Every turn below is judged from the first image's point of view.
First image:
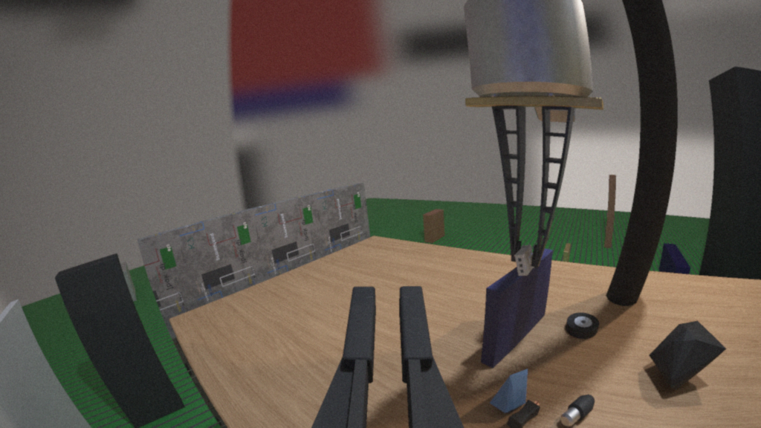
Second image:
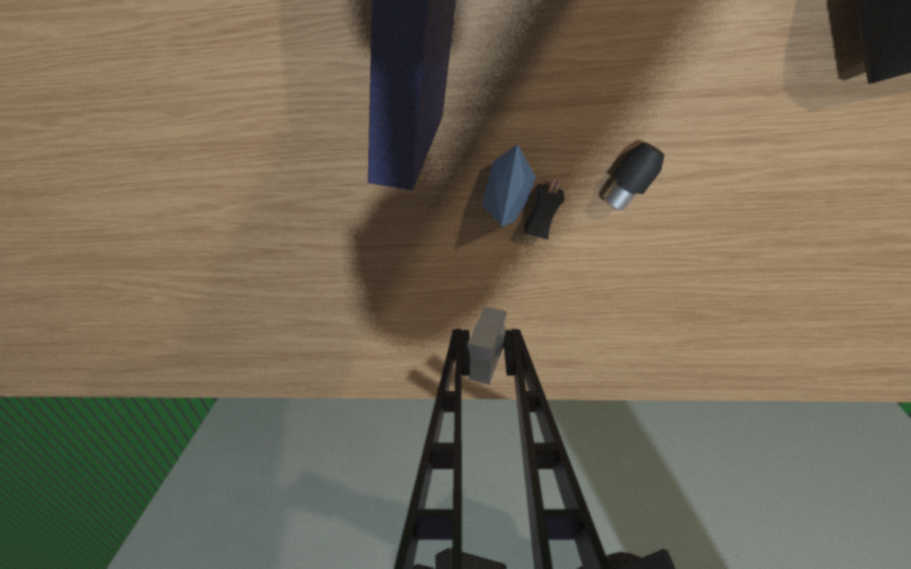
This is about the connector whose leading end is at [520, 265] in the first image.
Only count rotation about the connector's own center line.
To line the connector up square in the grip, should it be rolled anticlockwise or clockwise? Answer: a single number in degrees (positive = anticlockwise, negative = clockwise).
-19

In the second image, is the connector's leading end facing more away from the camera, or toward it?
away
